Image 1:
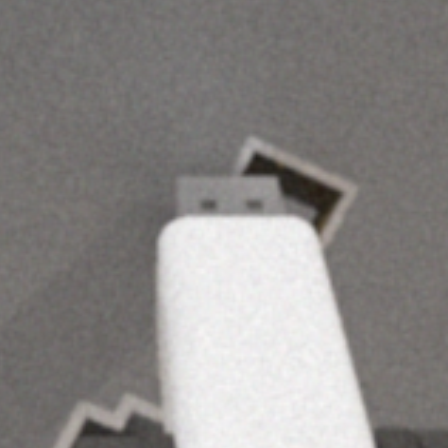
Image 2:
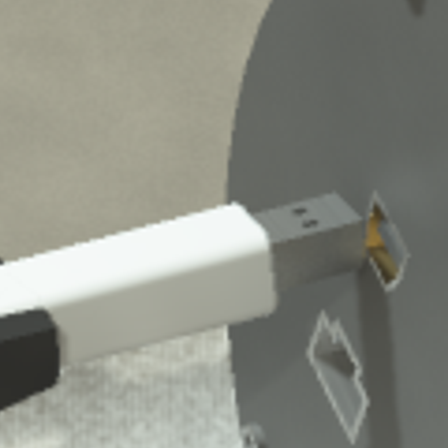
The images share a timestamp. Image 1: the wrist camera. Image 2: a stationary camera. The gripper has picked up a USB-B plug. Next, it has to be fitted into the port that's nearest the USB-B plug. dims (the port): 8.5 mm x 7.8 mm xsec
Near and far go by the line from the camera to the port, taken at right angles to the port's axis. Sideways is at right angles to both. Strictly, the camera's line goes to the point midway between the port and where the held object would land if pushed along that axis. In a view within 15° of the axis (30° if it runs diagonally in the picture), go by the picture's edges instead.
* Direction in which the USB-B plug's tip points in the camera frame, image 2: [0.97, -0.25, 0.05]

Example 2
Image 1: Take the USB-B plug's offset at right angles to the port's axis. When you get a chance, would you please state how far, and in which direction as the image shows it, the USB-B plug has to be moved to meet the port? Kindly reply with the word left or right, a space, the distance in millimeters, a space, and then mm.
right 4.2 mm

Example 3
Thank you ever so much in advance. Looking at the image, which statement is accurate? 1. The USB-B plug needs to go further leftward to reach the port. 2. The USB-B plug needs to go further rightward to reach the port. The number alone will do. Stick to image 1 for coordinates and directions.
2
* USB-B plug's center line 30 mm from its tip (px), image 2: (115, 294)

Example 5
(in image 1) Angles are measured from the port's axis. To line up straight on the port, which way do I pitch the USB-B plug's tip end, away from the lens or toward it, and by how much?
Away from the lens, 3.7°

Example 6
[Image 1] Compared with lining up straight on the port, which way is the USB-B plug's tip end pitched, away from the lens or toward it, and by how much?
Toward the lens, 3.7°

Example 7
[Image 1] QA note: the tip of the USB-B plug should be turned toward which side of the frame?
Left
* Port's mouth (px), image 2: (383, 246)
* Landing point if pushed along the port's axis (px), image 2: (366, 229)
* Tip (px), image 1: (224, 217)
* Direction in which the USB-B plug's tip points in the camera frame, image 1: [0.01, -0.47, 0.88]
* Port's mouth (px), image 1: (277, 212)
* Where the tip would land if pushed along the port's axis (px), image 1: (222, 210)
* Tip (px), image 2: (352, 232)

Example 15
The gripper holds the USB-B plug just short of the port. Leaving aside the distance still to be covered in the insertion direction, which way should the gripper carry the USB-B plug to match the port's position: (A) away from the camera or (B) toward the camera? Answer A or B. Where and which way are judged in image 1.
A

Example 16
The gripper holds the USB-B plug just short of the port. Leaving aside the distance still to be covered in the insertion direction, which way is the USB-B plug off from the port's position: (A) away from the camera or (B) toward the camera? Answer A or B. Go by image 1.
B
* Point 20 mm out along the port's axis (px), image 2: (226, 279)
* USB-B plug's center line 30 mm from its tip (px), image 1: (255, 403)

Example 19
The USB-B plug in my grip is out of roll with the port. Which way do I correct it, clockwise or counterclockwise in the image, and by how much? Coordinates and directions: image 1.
Clockwise, by 26.2°.

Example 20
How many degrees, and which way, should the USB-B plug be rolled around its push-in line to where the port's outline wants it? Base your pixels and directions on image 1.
26.2° clockwise.
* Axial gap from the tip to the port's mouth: 1.8 mm
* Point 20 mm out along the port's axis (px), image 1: (315, 303)

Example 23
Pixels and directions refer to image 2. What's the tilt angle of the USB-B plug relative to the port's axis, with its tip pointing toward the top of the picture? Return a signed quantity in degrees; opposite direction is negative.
+3.1

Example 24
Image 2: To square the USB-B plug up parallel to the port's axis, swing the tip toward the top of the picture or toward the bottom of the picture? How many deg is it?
Down, 3.1°

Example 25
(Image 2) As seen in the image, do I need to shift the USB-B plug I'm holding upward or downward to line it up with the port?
downward

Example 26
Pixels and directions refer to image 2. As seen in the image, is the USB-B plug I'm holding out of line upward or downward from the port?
upward
